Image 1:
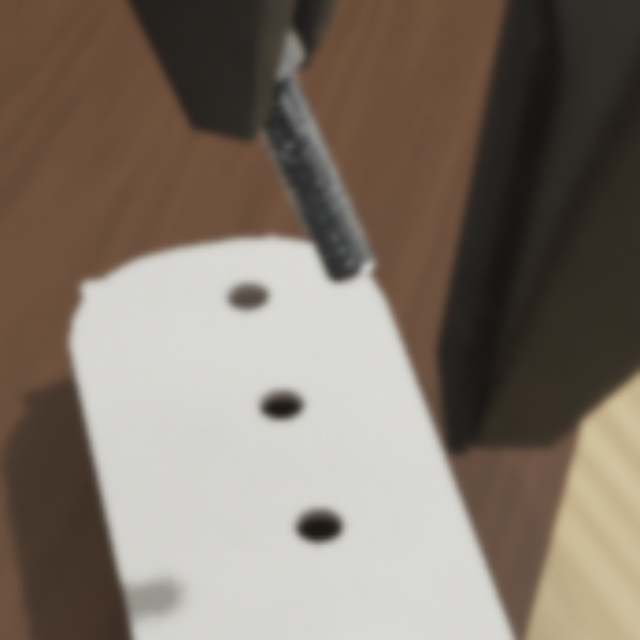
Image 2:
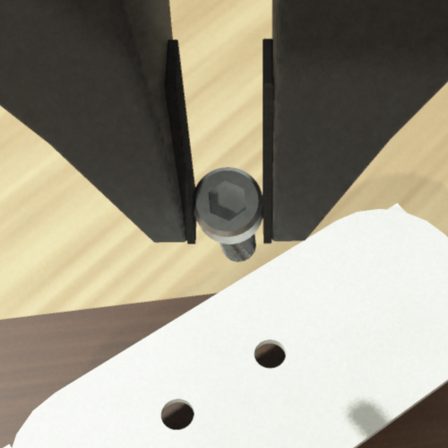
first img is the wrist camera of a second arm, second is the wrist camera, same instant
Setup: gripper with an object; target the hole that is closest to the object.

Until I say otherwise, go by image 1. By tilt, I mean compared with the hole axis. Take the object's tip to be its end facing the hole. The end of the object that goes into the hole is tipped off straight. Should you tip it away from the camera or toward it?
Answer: away
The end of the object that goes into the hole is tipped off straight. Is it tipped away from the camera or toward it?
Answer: toward
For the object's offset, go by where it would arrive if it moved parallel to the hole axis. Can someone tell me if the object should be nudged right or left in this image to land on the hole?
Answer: It should be nudged left.
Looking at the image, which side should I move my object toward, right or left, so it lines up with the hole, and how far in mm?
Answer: Left, 4 mm
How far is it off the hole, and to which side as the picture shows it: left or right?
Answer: 4 mm to the right
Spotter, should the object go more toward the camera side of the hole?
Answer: Yes
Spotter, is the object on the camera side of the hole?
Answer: No
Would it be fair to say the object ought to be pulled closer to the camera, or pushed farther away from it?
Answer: pulled
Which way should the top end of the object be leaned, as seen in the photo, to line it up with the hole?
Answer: Right
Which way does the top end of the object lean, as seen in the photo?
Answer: Left
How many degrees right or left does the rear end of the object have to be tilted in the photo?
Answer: 21° right.
